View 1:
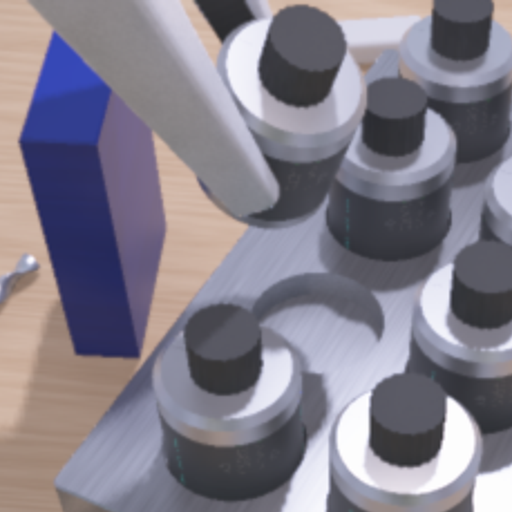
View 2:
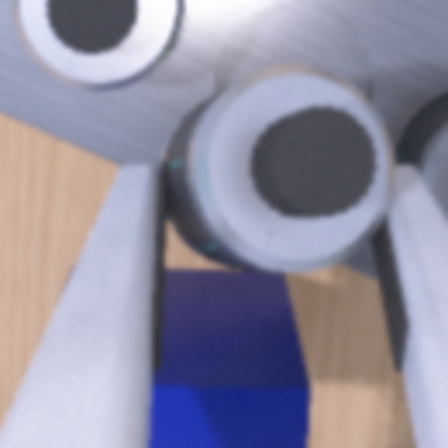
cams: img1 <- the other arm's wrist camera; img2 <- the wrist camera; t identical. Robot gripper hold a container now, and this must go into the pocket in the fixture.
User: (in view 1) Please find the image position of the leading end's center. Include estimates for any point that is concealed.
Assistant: (260,173)
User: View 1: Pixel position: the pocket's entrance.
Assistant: (317,321)
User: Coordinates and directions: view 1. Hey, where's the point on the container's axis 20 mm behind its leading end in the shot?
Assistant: (278,121)
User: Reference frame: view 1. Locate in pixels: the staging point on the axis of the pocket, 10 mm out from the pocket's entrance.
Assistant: (316,294)
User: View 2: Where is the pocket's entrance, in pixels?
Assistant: (294,82)
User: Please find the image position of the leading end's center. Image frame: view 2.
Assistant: (243,180)
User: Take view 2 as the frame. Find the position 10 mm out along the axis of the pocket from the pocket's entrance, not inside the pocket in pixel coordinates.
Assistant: (297,88)
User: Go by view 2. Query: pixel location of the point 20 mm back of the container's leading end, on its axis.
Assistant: (272,173)
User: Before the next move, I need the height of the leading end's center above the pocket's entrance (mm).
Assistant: 38.4 mm
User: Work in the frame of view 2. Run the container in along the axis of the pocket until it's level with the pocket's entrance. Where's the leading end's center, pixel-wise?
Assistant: (237,144)
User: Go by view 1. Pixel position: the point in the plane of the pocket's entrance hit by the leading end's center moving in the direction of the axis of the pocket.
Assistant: (267,285)
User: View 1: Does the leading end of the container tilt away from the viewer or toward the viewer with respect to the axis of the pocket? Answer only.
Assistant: away
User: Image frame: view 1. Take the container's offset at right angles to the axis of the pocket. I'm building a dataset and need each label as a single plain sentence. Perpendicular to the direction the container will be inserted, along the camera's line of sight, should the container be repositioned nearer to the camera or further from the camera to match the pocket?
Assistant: It should be repositioned nearer to the camera.
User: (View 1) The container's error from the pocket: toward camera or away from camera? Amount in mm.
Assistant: Away from camera, 13.6 mm.
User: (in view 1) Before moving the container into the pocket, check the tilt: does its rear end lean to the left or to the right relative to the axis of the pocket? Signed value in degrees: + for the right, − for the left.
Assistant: 14.6
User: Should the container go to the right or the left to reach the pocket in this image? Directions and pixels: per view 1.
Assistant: The right
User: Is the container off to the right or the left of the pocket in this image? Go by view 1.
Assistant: The left
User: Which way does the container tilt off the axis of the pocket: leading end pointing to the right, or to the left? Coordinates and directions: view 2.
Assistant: left
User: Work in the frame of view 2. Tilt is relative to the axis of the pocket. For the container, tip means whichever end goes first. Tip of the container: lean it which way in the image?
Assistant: Right
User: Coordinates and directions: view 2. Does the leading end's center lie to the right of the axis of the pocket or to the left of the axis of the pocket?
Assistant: left
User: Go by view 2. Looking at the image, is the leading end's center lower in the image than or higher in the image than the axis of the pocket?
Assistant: lower
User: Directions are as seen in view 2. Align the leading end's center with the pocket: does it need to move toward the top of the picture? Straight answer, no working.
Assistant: yes
